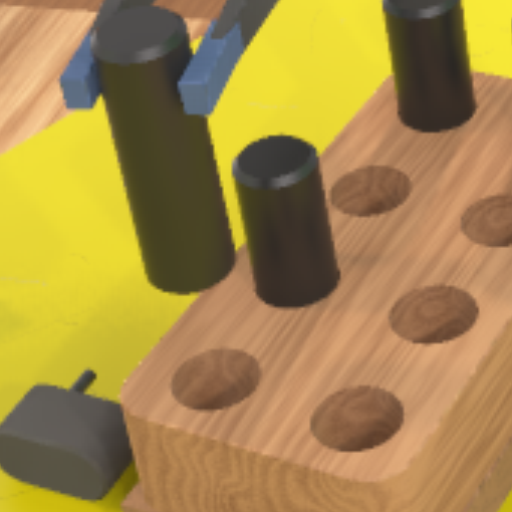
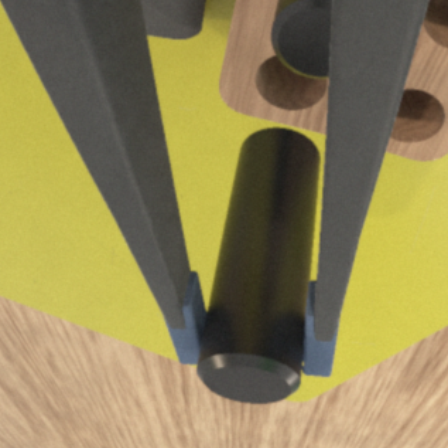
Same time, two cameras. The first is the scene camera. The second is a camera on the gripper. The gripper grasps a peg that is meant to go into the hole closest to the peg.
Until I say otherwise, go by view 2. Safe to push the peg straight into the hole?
Yes. It's lined up and straight, so slide it straight in.
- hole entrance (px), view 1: [215, 379]
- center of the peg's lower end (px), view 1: [192, 269]
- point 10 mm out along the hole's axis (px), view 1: [209, 350]
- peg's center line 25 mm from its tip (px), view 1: [175, 194]
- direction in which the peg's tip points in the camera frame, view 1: [0.14, 0.85, 0.51]
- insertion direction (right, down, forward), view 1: [0.13, 0.86, 0.49]
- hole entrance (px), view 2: [291, 82]
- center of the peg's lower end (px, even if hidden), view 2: [280, 153]
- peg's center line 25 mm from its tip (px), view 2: [271, 214]
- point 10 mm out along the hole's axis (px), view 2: [288, 99]
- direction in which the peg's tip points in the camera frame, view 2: [0.12, -0.89, 0.45]
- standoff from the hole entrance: 38.2 mm
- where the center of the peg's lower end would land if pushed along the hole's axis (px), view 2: [291, 82]
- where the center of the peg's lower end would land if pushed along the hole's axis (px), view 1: [216, 379]
